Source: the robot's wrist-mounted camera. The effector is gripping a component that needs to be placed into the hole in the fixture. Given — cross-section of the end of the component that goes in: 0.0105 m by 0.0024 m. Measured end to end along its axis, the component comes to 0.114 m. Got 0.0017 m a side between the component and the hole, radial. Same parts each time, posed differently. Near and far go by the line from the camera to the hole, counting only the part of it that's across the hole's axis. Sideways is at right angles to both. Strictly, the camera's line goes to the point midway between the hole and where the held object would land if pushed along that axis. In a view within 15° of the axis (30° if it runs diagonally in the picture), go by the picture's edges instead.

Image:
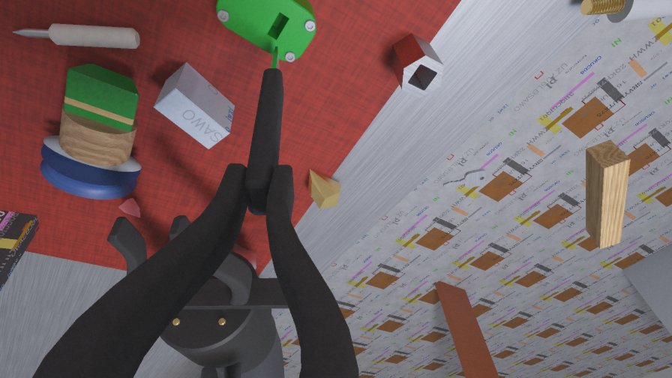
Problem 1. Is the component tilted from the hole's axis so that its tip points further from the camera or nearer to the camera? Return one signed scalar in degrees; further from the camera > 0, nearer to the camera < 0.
1
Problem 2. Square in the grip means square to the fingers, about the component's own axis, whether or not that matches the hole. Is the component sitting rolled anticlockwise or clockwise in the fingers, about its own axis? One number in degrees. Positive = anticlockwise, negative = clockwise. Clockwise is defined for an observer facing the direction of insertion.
0
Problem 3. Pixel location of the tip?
(277, 55)

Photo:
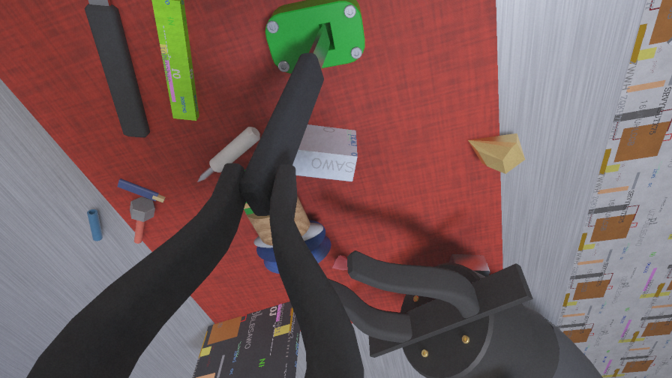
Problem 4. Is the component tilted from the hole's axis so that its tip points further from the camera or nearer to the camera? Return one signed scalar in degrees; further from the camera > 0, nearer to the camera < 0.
-13
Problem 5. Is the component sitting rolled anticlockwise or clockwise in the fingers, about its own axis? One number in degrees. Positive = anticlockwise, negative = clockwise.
16
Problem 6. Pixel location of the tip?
(326, 33)

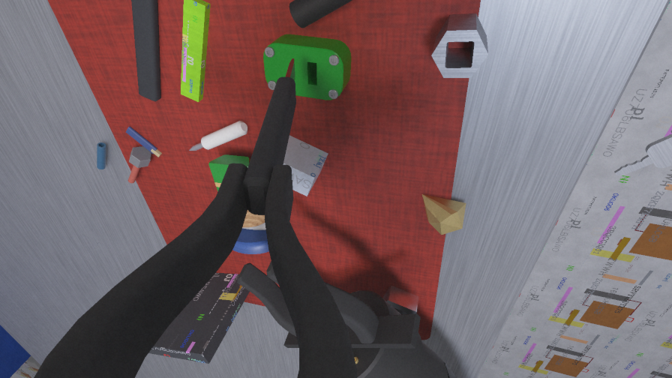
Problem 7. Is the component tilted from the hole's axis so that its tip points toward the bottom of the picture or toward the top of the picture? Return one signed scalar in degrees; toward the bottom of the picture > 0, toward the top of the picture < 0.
-1
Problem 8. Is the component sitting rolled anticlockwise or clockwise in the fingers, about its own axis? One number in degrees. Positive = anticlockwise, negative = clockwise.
0
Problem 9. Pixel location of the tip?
(293, 67)

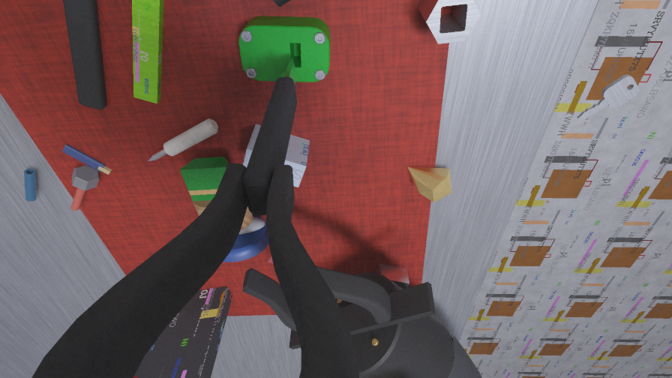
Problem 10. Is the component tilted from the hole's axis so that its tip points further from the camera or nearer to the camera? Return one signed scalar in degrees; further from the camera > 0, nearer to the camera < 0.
0
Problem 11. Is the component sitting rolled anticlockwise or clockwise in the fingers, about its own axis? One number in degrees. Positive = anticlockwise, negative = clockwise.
5
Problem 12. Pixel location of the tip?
(293, 67)

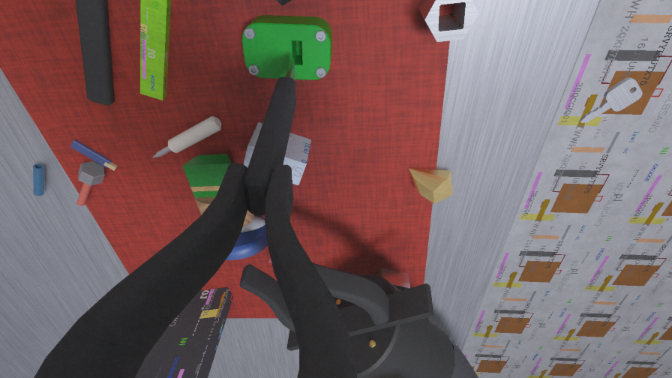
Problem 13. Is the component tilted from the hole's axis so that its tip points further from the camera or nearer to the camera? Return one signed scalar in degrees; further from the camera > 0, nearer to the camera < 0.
-1
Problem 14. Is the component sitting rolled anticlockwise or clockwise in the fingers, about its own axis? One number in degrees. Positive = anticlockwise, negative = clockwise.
0
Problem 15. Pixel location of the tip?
(293, 67)

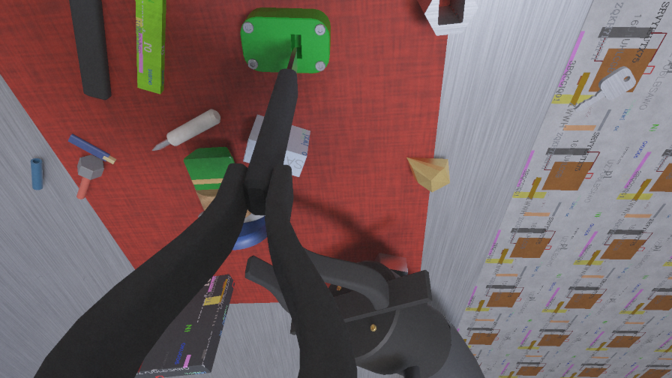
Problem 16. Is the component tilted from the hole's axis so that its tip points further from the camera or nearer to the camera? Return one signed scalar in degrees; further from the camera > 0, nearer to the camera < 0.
-2
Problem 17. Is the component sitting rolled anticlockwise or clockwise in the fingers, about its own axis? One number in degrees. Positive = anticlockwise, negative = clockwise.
0
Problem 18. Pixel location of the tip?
(295, 56)
